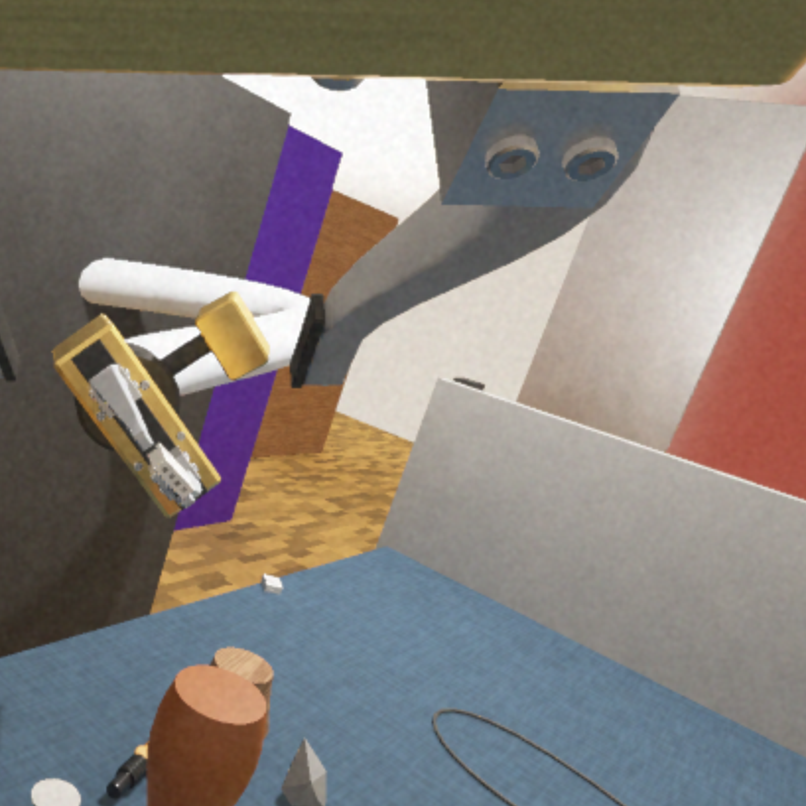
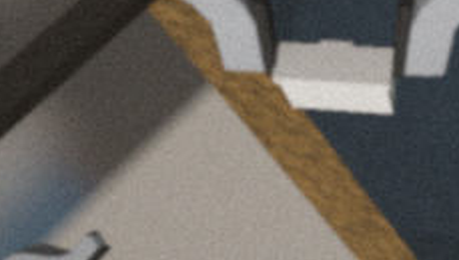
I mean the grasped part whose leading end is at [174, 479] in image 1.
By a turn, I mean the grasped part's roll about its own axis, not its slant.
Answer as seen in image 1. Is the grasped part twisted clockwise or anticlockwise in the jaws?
Anticlockwise
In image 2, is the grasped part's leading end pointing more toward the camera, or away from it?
Away
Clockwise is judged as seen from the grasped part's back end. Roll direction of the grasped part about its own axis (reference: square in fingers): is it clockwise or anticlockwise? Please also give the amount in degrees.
6° clockwise
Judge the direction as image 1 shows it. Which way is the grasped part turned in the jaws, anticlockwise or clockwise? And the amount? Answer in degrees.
6° anticlockwise
